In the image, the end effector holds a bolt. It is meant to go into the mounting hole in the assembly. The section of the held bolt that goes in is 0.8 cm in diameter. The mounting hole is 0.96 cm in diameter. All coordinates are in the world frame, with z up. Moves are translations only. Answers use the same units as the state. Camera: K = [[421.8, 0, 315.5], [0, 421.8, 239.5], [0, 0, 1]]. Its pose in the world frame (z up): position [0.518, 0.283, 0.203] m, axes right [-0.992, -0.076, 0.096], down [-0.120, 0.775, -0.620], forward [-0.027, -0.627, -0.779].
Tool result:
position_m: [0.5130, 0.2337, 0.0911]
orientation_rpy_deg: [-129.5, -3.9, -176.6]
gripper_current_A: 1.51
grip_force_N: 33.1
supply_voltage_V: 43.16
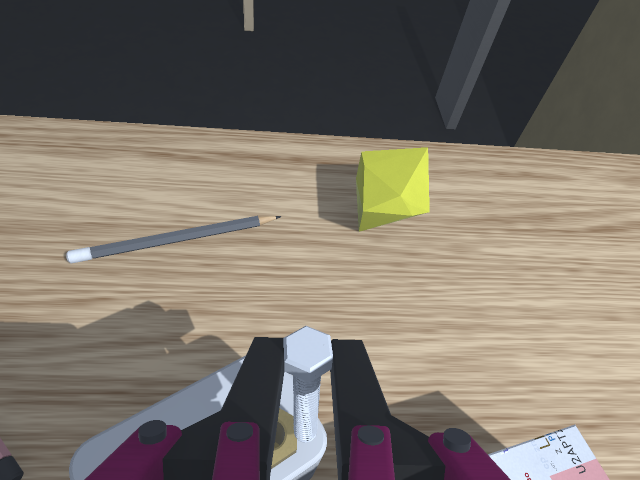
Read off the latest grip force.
33.1 N

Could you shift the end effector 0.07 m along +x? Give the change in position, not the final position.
[0.0700, 0.0000, 0.0000]

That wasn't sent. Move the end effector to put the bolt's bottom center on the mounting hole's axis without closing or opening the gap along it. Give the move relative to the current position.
[0.0114, 0.0004, 0.0000]
